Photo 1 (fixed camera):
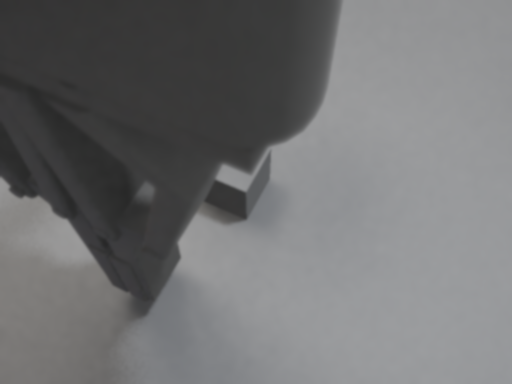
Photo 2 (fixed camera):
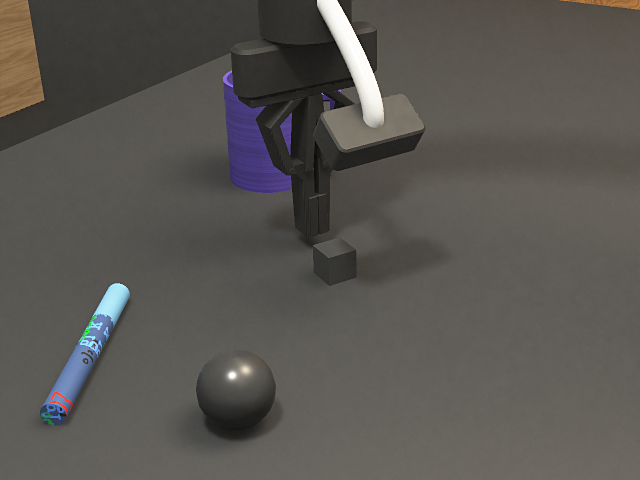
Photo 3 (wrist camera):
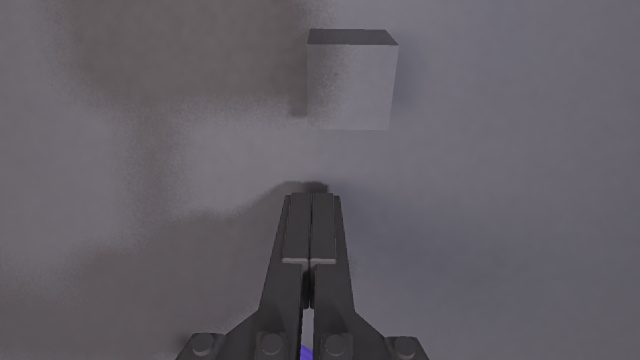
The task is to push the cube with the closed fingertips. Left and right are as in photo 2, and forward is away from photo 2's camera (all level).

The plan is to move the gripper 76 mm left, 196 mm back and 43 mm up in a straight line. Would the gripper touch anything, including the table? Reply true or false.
false
